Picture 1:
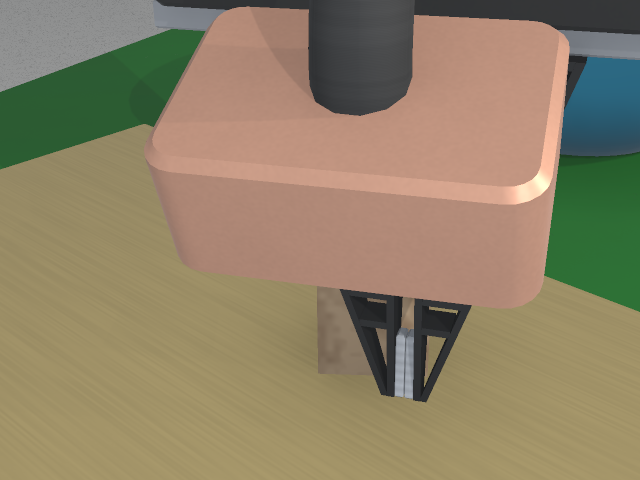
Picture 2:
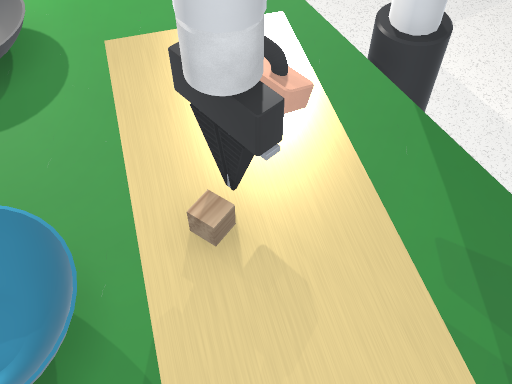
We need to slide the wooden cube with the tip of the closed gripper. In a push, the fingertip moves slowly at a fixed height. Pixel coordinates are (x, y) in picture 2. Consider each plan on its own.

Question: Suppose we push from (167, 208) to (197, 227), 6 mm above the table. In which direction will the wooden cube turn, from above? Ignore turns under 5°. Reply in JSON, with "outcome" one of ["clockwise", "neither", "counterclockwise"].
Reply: {"outcome": "counterclockwise"}

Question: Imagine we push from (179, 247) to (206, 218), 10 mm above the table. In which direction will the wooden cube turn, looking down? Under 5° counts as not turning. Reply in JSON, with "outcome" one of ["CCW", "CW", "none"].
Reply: {"outcome": "CW"}

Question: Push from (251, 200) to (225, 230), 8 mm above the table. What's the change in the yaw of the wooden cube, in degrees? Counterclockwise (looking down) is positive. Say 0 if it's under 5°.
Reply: -27

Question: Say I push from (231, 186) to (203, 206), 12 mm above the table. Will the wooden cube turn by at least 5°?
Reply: Yes

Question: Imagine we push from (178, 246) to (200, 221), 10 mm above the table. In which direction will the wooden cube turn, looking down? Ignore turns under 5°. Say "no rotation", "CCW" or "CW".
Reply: CW

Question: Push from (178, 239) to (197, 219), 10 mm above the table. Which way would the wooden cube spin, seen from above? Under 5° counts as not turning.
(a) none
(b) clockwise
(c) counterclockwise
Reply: b

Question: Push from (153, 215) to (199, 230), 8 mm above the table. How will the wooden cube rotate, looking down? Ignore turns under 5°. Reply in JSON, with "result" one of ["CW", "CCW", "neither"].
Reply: {"result": "CCW"}
